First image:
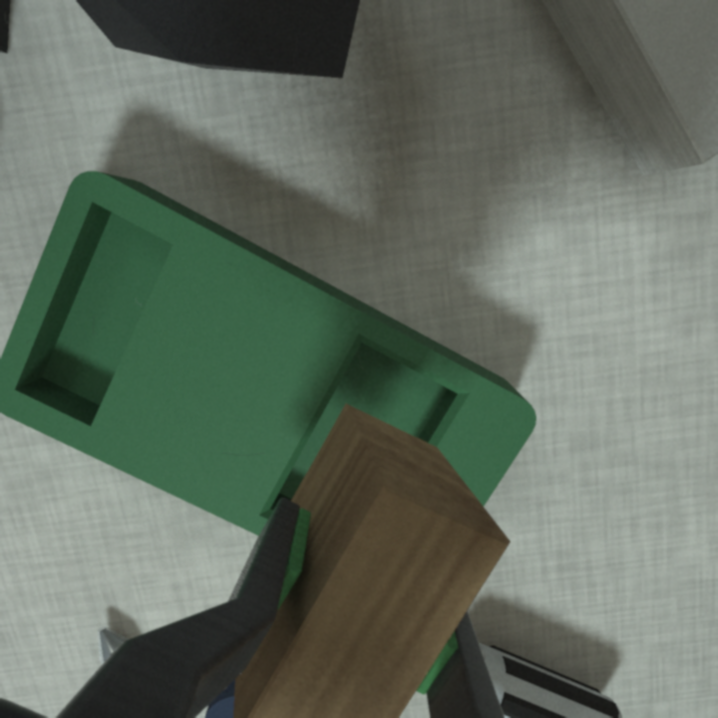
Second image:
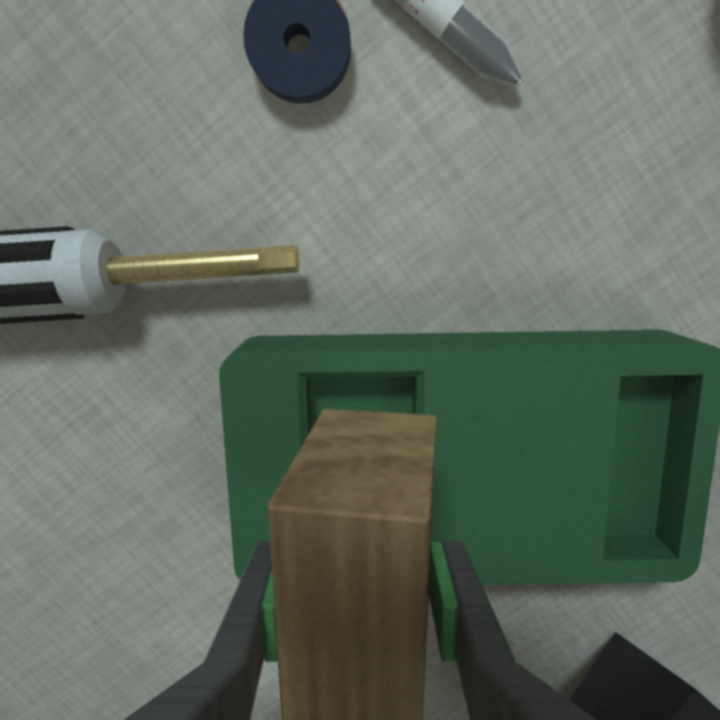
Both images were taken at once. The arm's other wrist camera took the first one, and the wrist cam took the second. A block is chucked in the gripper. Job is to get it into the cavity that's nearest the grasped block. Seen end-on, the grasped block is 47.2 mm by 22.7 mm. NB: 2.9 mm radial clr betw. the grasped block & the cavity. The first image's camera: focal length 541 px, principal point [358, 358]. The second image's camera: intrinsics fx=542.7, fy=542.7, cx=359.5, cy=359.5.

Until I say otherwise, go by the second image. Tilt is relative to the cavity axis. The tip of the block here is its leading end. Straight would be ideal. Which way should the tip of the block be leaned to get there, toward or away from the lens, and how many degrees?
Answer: Away from the lens, 4°

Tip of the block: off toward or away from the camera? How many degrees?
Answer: Toward, 4°

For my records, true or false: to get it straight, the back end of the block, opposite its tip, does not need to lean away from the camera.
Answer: True

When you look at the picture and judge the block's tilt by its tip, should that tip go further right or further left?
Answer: The tip should go further left.

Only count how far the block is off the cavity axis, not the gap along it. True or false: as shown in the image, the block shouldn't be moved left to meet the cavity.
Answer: False

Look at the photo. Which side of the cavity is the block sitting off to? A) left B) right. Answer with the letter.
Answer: B

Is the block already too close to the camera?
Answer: Yes

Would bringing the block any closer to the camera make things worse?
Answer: Yes
